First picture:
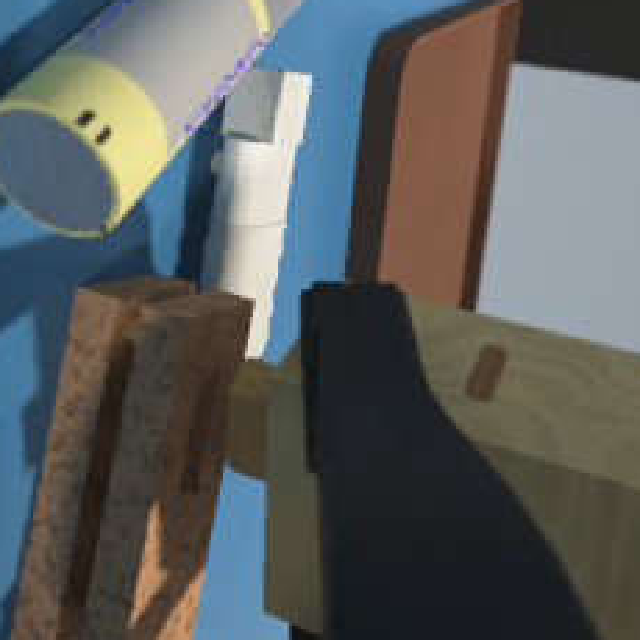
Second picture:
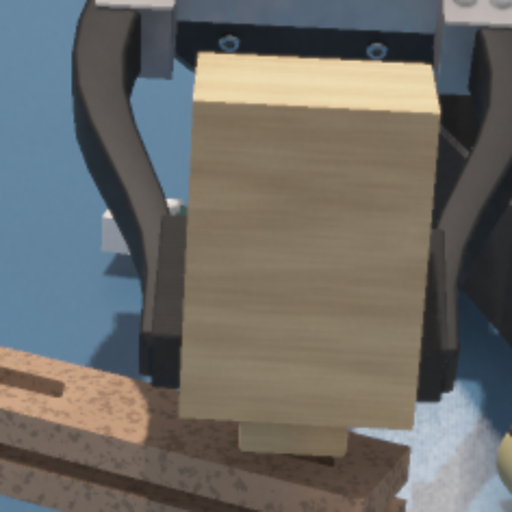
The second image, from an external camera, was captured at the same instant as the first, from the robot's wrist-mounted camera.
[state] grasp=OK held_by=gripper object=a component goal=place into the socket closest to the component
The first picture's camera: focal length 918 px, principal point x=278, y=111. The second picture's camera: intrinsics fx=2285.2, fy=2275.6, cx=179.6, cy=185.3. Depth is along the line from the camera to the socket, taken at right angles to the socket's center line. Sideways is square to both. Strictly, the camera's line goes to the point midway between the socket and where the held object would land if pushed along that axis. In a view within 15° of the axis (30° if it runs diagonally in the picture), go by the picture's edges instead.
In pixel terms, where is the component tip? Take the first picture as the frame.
x=236, y=418

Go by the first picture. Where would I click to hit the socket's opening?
x=198, y=436

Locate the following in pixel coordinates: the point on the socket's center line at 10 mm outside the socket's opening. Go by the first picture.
x=255, y=455

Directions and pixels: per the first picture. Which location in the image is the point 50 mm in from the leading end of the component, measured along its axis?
x=546, y=519

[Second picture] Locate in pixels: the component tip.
x=291, y=446

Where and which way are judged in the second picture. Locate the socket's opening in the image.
x=290, y=447

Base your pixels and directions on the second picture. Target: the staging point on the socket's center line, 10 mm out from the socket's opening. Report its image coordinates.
x=293, y=401

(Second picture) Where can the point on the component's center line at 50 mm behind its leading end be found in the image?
x=307, y=206

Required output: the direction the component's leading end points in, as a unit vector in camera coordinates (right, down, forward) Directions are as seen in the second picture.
[-0.04, 0.94, 0.35]

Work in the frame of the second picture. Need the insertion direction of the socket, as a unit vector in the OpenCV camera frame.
[-0.04, 0.94, 0.35]

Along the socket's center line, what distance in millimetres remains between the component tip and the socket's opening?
3.5 mm

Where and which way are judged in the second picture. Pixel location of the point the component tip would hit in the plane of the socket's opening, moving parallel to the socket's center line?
x=290, y=462

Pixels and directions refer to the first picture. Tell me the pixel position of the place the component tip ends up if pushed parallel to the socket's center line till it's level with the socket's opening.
x=217, y=412

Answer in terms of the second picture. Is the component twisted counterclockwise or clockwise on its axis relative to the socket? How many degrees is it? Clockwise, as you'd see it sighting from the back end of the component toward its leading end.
Counterclockwise, 23 degrees

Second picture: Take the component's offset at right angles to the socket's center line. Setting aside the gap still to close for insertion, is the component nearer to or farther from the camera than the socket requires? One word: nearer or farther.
nearer

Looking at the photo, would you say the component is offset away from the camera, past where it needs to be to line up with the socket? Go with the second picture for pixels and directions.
No

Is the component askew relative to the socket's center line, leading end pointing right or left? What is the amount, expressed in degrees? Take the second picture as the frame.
0 degrees

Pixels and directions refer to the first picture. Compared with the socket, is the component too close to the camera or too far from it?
Too far

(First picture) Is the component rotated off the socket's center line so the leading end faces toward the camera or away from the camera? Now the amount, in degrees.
0 degrees
